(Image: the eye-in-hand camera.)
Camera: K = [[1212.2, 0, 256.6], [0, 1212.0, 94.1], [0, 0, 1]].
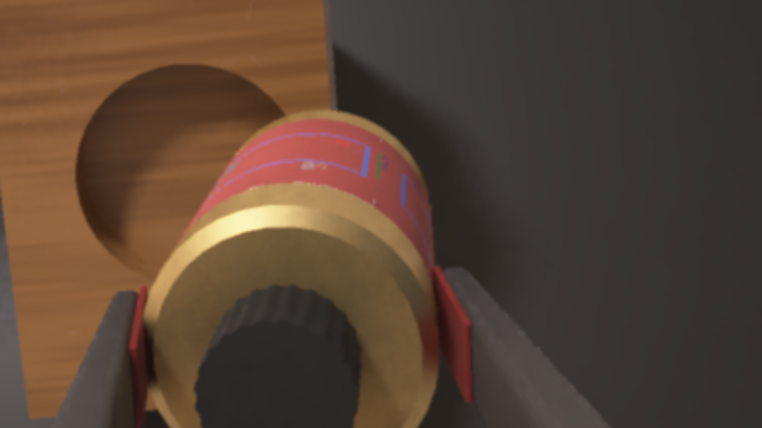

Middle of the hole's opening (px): x=189, y=176
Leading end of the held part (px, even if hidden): x=323, y=211
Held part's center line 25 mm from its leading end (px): x=312, y=255
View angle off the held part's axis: 16 deg
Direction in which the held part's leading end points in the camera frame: [0.12, -0.17, 0.98]
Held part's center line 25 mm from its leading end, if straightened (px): x=330, y=256
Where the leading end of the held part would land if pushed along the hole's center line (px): x=317, y=168

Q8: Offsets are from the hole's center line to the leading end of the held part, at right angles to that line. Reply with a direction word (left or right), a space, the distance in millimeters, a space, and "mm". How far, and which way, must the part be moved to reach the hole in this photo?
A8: left 25.2 mm

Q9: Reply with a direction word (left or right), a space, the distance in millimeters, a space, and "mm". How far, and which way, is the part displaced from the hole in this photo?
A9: right 25.2 mm

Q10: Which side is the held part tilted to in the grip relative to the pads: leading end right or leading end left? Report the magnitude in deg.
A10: 9 deg right

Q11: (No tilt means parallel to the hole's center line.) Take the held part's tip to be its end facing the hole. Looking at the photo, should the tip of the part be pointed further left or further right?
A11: It should be pointed further left.

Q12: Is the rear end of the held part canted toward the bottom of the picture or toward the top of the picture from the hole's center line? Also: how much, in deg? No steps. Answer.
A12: 0 deg

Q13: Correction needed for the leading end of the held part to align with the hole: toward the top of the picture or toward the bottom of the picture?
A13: Down

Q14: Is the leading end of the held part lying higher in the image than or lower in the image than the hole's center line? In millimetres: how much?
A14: 1.8 mm higher
